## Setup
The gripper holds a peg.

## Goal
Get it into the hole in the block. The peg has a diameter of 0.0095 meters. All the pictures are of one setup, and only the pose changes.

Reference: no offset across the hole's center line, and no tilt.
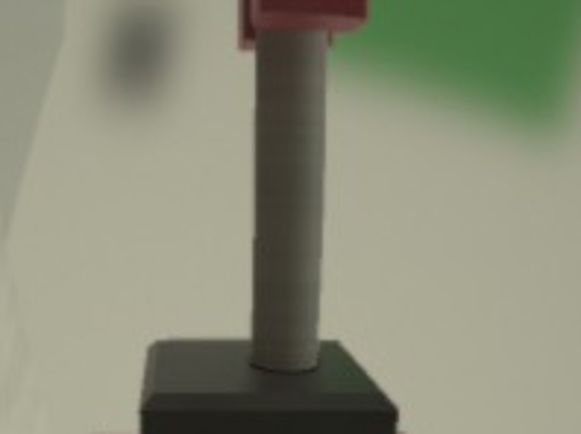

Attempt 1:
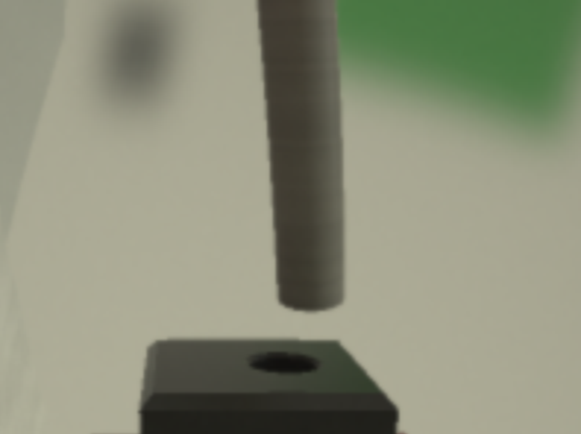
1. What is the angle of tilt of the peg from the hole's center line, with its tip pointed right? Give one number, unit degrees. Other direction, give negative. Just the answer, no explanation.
+4

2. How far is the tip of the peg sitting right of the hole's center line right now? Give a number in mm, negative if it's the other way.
+4

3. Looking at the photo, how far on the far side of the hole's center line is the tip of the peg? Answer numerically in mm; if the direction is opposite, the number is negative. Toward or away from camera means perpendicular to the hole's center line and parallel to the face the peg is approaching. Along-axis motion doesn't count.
+1

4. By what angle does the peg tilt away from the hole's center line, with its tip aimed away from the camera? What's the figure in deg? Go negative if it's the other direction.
+14
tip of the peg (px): (311, 297)
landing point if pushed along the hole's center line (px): (307, 362)

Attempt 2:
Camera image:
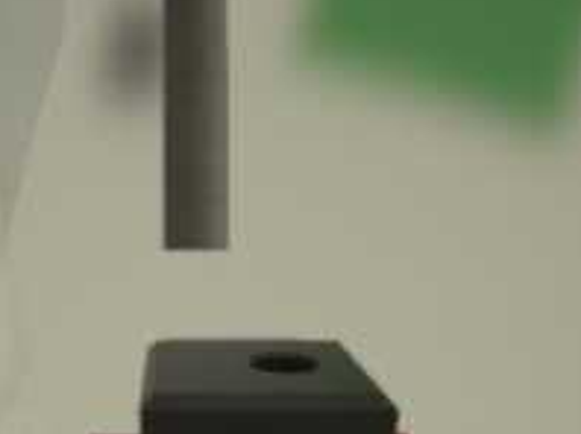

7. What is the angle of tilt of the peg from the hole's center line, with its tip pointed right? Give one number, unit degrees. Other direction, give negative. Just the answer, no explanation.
0

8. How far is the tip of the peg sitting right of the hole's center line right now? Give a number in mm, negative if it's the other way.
-13

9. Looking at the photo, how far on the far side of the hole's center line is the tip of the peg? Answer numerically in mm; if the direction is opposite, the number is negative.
+6

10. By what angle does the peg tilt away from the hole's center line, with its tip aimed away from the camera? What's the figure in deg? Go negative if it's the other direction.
-7
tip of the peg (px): (195, 251)
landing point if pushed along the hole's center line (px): (195, 349)

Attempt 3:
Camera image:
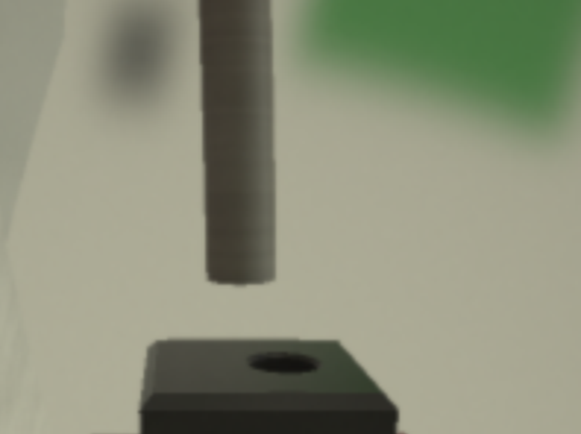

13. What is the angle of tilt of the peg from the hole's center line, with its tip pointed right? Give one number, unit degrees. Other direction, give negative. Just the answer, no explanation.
+1

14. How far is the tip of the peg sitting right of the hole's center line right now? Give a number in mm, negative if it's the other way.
-6

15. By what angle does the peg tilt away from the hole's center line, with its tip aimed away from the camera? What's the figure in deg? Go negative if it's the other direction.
+2
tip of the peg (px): (240, 278)
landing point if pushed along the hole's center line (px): (239, 361)

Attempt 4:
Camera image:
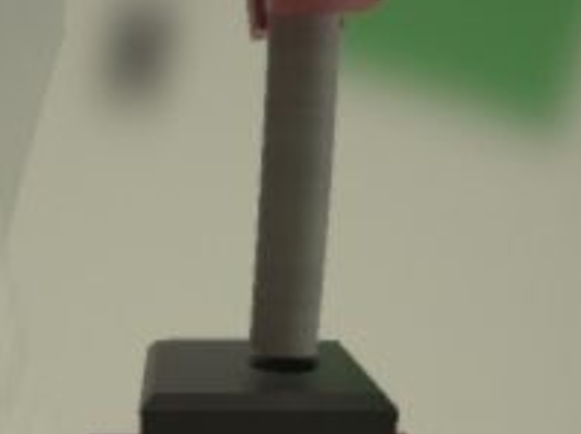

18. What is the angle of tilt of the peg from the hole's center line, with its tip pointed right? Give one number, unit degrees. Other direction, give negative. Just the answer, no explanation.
-3

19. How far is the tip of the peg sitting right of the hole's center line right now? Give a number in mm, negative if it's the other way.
0

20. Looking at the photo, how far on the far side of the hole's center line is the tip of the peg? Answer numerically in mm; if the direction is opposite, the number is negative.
-2

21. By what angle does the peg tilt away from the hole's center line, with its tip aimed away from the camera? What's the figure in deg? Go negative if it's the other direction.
-2
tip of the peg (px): (282, 348)
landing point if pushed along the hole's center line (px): (282, 365)

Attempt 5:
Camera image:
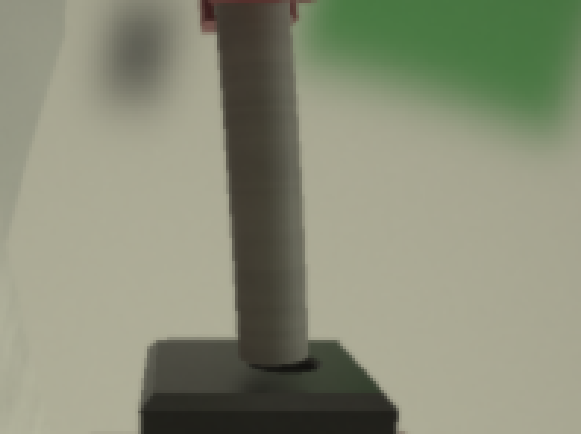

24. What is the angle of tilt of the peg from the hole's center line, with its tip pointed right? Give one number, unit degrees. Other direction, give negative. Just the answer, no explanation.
+4

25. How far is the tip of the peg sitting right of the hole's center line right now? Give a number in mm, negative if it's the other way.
-1

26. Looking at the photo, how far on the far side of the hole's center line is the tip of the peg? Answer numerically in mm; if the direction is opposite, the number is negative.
-5
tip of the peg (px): (273, 354)
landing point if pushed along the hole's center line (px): (272, 372)

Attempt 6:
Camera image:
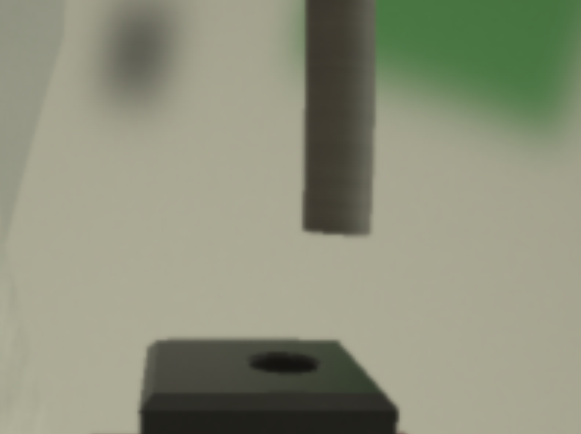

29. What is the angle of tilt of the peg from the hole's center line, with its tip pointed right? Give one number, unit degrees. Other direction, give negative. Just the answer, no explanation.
0

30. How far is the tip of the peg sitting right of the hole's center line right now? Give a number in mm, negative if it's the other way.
+7

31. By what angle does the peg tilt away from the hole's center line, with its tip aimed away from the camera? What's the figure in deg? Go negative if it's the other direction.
0
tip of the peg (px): (336, 231)
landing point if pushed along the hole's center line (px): (329, 363)

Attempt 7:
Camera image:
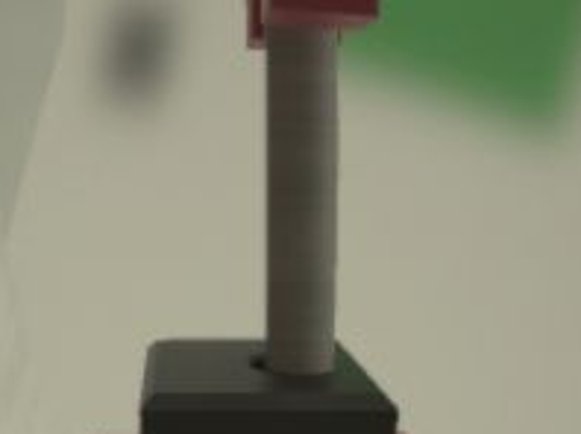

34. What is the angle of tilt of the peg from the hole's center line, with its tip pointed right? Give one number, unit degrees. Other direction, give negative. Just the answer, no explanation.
+1

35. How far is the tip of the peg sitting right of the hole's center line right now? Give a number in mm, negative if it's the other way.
+2

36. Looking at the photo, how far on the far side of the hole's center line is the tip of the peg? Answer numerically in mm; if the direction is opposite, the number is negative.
-3

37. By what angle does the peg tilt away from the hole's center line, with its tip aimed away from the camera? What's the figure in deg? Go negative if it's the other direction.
-2
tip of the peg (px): (299, 365)
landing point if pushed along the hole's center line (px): (298, 368)
